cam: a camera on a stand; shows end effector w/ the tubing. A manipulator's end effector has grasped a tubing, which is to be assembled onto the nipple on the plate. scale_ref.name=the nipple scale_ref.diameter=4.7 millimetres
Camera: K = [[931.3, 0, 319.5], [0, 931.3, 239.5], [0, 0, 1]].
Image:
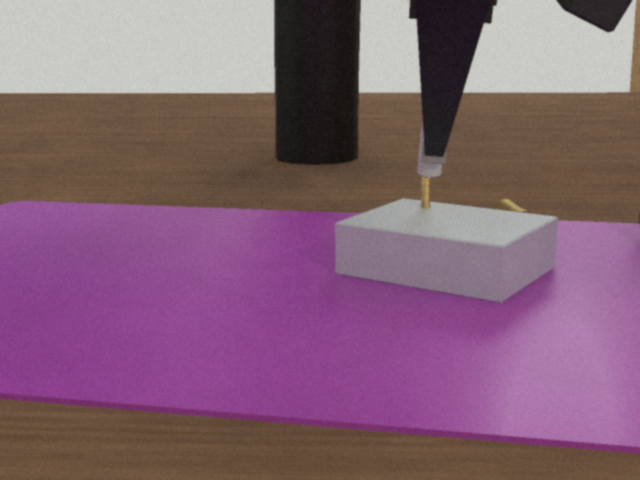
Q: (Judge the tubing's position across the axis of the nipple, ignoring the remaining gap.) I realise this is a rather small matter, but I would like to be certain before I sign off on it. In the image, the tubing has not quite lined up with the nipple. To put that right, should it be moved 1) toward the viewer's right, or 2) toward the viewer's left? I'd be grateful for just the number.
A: 2
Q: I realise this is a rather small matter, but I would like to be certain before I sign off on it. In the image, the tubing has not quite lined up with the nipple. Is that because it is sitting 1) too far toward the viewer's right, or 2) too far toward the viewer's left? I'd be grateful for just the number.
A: 1
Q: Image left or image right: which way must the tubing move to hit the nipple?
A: Image left
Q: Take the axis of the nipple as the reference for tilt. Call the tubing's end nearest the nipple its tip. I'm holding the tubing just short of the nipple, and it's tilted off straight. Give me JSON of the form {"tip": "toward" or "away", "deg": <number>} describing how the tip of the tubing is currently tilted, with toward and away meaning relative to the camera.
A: {"tip": "away", "deg": 10}
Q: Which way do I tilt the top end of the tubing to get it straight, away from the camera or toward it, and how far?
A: Away from the camera, 10 degrees
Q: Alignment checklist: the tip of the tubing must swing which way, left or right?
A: right
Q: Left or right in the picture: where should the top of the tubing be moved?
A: Left
